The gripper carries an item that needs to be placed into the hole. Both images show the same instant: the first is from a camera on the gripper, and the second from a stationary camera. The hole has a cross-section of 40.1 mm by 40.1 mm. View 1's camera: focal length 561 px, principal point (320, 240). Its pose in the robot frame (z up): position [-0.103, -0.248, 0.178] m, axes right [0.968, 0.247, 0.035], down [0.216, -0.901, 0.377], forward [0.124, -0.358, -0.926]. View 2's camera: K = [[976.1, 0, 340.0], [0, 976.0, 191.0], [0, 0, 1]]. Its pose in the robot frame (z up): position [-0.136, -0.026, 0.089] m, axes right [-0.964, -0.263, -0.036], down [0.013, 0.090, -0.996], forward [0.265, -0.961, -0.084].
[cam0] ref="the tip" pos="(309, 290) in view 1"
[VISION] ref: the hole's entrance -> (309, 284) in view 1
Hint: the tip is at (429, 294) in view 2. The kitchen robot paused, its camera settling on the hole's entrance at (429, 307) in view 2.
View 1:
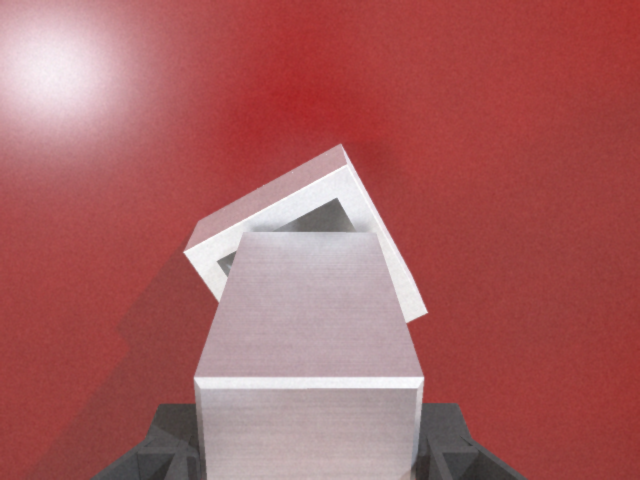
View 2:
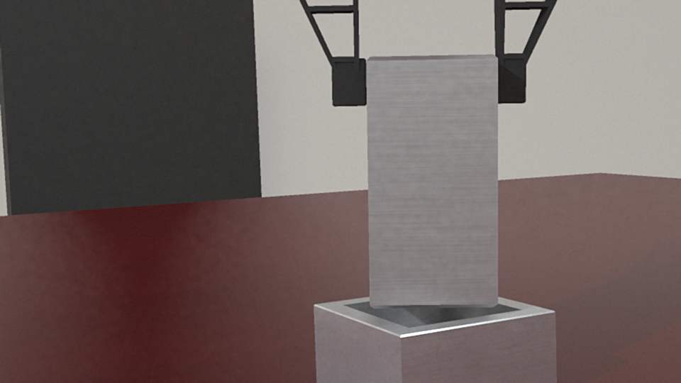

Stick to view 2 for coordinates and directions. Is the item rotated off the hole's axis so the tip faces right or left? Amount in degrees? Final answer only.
Left, 1 deg

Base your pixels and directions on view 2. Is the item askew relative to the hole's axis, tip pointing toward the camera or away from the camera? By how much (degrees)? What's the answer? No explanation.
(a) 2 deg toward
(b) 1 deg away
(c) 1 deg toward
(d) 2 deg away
d

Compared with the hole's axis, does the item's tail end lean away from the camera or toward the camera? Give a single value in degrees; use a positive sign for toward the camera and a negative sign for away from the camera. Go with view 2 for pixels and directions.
2

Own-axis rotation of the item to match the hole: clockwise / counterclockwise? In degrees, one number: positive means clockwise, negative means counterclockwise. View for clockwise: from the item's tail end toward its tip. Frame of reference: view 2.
-29
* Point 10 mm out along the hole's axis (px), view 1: (310, 300)
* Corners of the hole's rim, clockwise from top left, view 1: (216, 261), (337, 197), (398, 306), (284, 361)
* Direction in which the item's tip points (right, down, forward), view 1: [-0.02, -0.35, 0.94]
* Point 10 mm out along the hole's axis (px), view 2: (429, 275)
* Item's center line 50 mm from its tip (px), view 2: (428, 133)
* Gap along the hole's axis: 4 mm
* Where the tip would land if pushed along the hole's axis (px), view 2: (430, 307)
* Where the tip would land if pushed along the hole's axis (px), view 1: (309, 284)

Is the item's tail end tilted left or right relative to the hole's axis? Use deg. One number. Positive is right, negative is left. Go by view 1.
-1

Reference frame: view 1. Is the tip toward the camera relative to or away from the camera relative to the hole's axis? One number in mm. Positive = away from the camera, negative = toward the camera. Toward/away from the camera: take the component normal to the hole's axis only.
0
